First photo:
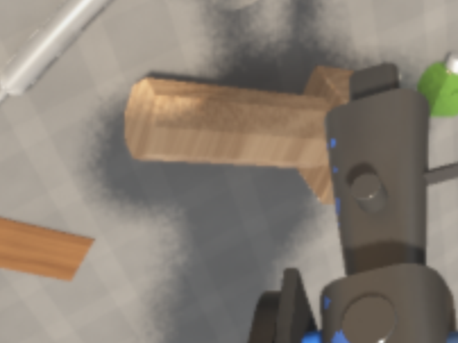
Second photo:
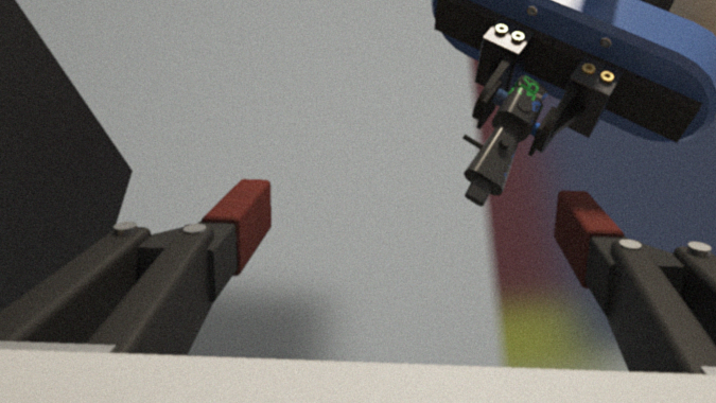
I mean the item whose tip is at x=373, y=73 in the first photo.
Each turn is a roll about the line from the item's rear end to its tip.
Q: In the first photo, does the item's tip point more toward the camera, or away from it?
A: Away
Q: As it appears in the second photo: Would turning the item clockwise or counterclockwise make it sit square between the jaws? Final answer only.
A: Counterclockwise
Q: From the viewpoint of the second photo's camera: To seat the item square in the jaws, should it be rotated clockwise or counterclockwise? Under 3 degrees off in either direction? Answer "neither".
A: Counterclockwise
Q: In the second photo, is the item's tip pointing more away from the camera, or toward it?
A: Toward
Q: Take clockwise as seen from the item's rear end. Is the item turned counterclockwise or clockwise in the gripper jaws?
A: Counterclockwise
